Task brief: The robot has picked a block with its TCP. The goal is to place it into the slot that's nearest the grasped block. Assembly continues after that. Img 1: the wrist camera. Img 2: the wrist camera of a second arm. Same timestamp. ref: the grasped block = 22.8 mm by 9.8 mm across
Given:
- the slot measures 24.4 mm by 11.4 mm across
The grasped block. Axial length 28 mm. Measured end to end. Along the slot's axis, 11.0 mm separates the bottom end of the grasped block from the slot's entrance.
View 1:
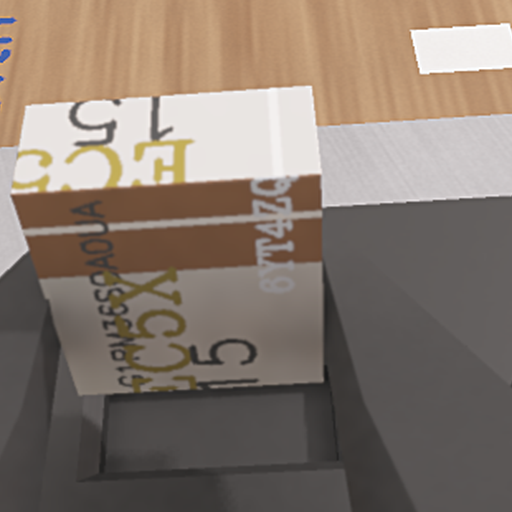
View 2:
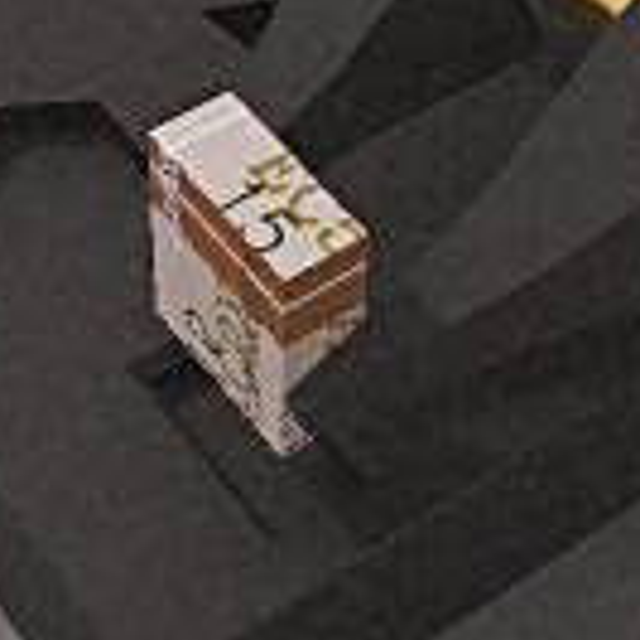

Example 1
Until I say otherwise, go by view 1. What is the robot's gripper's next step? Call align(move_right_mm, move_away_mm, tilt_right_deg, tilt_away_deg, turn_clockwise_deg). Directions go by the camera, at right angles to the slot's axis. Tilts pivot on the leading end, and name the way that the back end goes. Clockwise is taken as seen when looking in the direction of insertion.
align(0.6, -0.4, 0, 0, 0)
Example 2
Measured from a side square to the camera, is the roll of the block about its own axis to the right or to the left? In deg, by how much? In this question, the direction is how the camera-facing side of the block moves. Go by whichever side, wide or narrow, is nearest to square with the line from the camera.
Left, 7.8°
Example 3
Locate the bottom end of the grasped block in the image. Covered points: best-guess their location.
(200, 345)
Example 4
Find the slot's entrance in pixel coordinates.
(216, 408)
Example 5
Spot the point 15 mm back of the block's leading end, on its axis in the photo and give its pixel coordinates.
(183, 244)
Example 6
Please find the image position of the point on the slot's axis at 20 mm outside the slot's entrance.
(198, 291)
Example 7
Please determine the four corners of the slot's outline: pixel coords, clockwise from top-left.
(103, 367), (329, 355), (339, 452), (95, 464)
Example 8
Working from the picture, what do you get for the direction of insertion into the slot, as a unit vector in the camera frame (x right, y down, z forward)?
[0.08, 0.68, 0.73]
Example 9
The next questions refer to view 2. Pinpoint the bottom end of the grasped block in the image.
(256, 360)
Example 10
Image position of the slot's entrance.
(255, 419)
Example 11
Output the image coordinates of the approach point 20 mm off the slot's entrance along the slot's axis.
(255, 300)
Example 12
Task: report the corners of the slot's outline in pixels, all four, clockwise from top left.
(148, 369), (234, 321), (366, 471), (278, 525)
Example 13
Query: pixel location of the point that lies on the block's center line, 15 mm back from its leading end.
(256, 267)
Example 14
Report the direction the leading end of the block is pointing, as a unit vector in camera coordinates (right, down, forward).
[-0.02, 0.72, 0.70]
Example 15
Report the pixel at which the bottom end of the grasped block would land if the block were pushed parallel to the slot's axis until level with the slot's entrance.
(256, 424)
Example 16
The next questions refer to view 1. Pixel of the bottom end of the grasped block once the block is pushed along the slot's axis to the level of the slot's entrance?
(210, 405)
